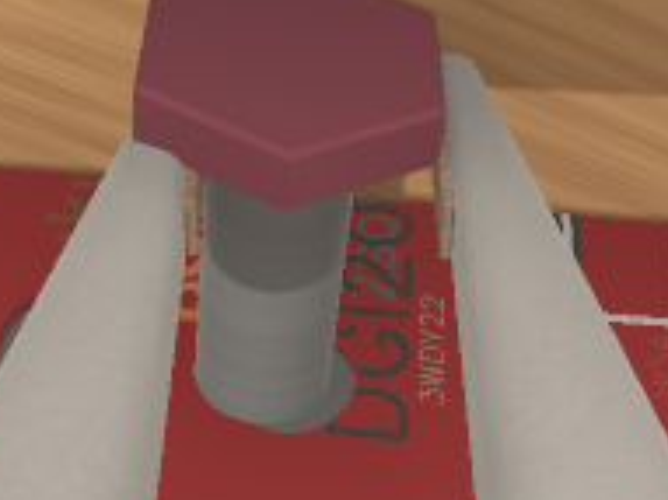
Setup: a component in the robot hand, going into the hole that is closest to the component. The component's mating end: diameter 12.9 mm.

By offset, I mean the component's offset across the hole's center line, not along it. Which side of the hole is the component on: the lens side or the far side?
the lens side
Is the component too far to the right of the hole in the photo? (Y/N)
N
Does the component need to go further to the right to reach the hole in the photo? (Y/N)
Y
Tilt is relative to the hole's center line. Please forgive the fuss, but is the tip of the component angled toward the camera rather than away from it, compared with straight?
Yes
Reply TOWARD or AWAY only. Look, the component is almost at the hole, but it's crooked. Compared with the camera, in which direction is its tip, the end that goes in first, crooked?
TOWARD
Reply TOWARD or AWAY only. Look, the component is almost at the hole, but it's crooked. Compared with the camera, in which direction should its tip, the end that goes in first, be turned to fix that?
AWAY
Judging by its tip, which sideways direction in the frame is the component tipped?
Left
